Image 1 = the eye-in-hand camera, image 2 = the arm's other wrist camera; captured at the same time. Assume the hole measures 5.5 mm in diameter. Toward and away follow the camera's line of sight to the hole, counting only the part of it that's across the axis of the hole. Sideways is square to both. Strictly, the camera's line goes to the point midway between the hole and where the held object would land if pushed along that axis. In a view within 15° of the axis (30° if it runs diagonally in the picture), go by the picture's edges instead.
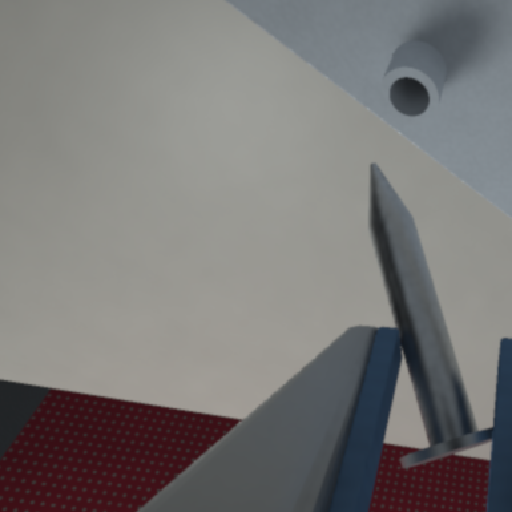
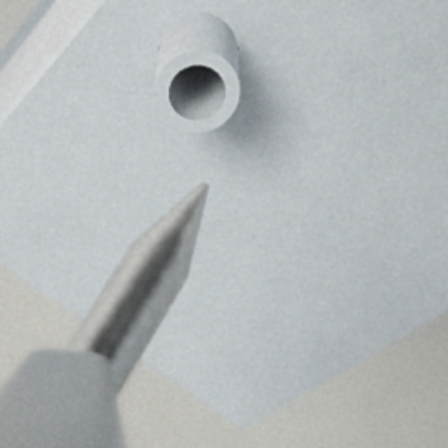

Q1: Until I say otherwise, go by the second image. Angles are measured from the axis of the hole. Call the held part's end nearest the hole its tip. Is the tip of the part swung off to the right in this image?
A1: Yes.
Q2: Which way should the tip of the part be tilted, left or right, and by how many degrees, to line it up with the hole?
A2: Left, 27 degrees
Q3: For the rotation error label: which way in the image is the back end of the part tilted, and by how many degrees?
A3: Left, 27°
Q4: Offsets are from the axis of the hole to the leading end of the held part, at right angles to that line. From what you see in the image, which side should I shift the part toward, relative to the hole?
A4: The left
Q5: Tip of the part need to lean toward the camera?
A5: No
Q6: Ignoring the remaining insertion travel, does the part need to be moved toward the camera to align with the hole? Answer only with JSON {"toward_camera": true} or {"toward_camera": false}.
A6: {"toward_camera": false}
